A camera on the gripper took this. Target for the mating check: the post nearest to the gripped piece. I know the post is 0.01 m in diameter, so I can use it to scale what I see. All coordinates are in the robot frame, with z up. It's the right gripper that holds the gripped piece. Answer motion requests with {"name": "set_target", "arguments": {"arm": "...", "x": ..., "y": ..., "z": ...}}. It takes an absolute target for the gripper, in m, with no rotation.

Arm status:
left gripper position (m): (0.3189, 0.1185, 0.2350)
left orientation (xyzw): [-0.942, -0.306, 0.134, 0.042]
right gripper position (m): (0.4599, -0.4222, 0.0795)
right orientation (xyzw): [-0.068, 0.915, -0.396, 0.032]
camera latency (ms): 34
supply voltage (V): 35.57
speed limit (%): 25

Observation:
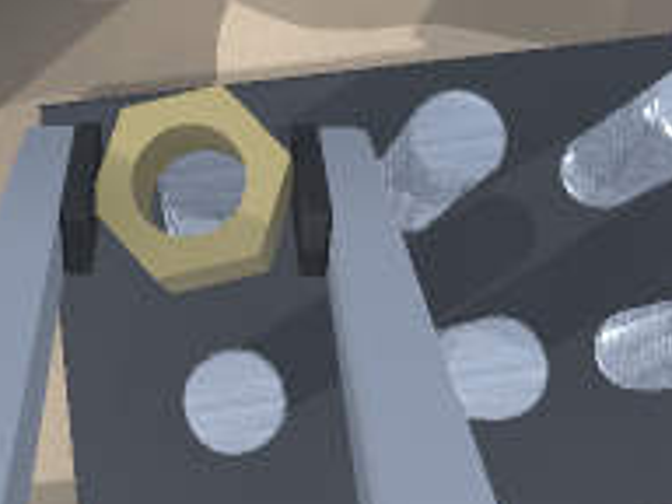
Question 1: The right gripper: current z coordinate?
0.0795
